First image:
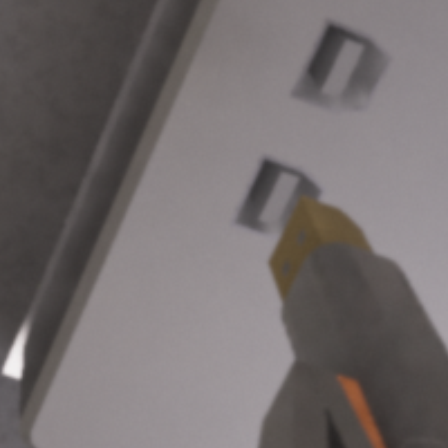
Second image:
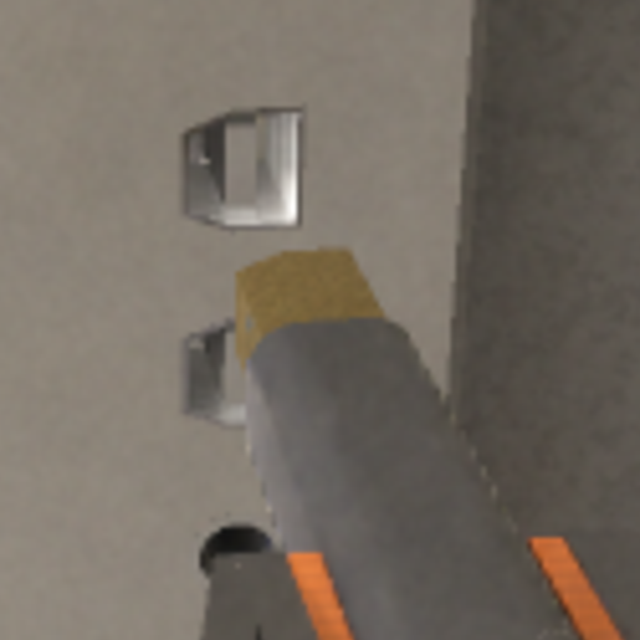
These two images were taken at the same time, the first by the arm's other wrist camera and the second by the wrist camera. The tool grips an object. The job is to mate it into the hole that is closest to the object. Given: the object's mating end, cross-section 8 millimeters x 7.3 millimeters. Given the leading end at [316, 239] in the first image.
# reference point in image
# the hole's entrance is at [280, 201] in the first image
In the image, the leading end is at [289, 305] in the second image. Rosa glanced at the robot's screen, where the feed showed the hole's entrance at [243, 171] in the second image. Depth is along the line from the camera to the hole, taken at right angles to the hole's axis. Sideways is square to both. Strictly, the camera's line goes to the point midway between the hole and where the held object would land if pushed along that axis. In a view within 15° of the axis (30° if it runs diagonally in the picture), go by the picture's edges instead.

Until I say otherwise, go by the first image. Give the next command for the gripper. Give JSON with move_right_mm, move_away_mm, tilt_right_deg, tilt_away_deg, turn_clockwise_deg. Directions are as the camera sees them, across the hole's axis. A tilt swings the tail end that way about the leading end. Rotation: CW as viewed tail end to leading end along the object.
{"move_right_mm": -1.9, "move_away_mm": 2.3, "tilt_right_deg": 0, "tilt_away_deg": 0, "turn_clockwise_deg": 0}
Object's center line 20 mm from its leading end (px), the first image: [361, 338]
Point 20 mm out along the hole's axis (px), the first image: [314, 283]
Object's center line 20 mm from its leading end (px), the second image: [359, 461]
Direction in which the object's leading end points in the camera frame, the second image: [-0.04, -0.44, 0.90]
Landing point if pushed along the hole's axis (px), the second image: [247, 209]
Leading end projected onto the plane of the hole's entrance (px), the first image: [288, 177]

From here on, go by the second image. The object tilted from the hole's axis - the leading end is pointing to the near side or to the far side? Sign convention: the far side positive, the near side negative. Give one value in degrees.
0.0
